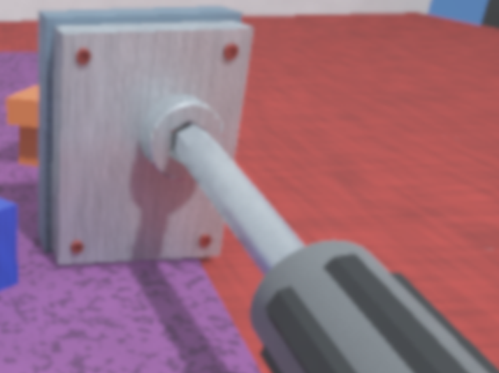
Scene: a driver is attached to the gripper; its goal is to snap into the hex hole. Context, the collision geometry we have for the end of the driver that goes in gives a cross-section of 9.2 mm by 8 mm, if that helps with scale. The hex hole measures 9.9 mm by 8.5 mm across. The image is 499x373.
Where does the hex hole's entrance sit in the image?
x=186, y=142

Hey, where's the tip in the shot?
x=190, y=141

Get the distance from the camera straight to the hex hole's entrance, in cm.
20.8 cm

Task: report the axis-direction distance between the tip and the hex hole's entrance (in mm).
2.8

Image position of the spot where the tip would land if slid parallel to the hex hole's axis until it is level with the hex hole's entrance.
x=187, y=138

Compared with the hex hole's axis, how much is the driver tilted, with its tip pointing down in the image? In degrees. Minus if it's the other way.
-5.7

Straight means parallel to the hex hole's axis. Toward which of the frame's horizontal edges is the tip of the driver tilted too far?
Toward the top edge

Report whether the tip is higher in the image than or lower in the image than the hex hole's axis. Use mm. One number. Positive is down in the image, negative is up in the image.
-1.0
